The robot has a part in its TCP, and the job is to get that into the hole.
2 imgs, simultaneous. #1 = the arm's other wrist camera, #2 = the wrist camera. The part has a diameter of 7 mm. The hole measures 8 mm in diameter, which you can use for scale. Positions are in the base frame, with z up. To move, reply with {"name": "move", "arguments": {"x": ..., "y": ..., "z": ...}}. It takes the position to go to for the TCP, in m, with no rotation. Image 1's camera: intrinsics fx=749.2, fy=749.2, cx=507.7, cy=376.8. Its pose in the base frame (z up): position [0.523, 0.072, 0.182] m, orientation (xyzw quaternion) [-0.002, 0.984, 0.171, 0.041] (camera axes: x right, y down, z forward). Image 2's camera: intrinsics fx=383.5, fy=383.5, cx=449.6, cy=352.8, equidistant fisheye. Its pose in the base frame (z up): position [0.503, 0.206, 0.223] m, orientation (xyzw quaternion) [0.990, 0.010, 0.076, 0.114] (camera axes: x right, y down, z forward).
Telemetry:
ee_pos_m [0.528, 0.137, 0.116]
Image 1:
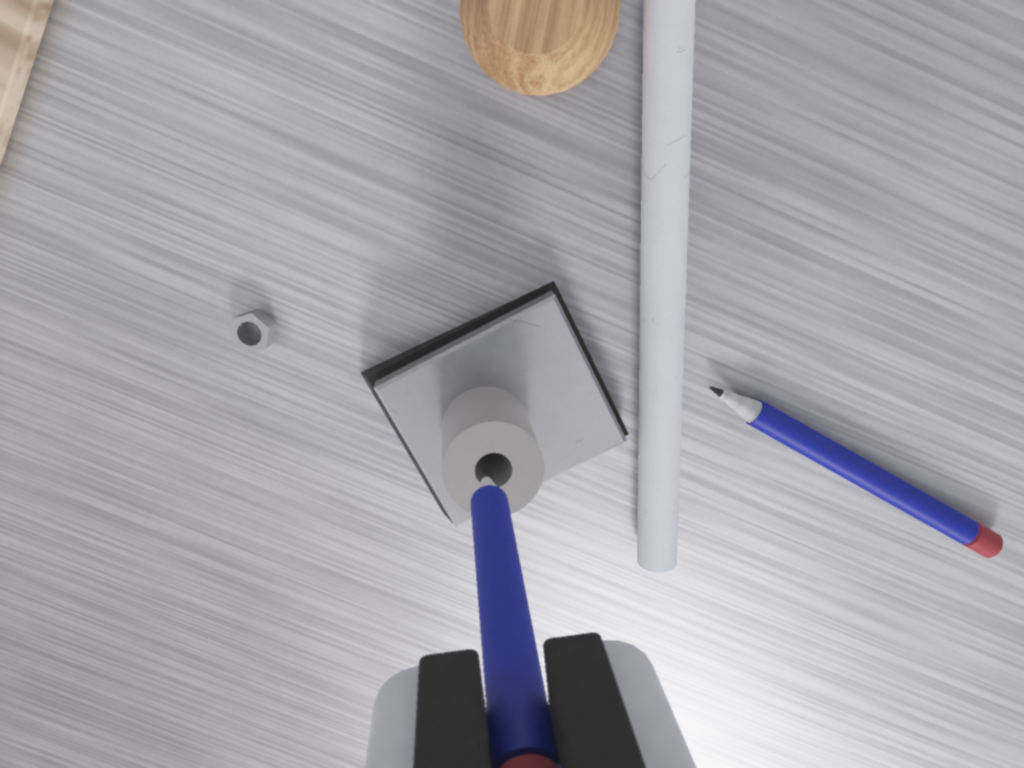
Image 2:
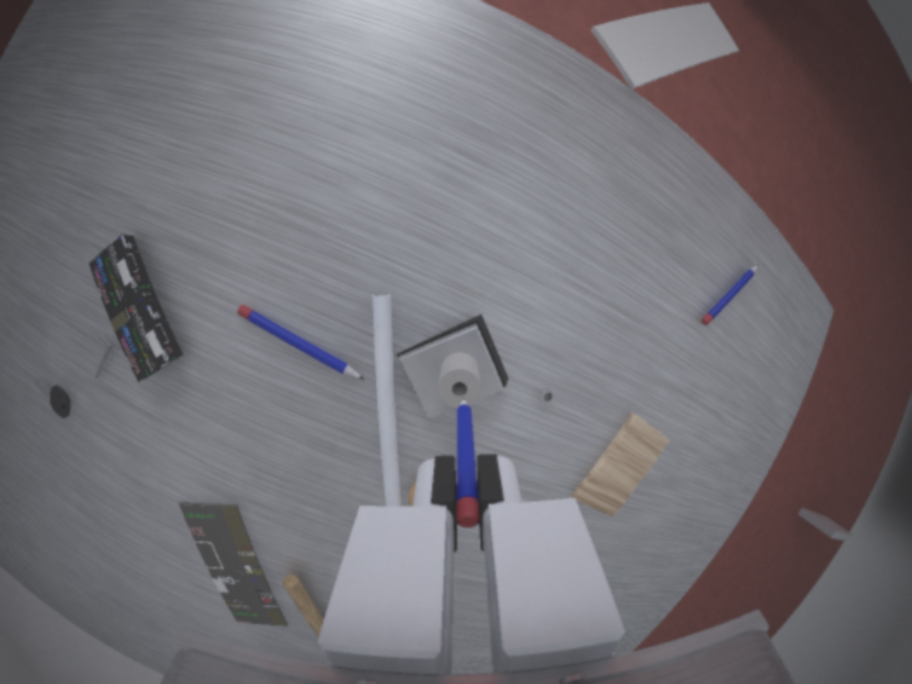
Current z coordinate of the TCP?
0.116
